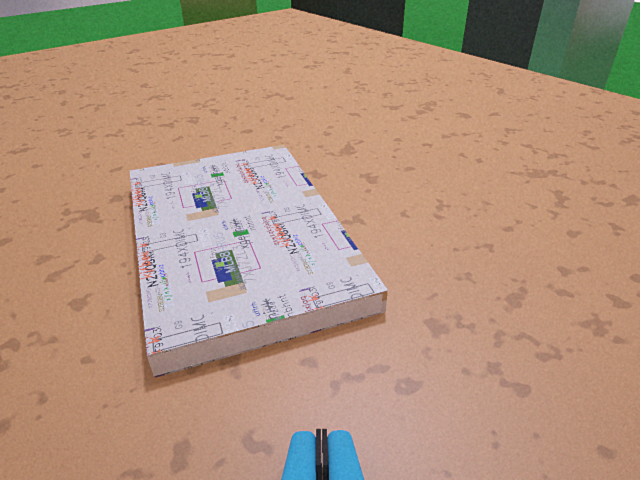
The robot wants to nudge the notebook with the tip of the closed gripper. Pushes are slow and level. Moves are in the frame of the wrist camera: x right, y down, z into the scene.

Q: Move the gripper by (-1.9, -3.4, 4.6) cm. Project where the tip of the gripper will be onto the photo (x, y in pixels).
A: (270, 304)

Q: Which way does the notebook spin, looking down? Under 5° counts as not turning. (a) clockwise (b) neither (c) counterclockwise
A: b

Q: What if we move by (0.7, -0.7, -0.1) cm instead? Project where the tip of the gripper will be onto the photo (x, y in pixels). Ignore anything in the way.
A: (348, 425)
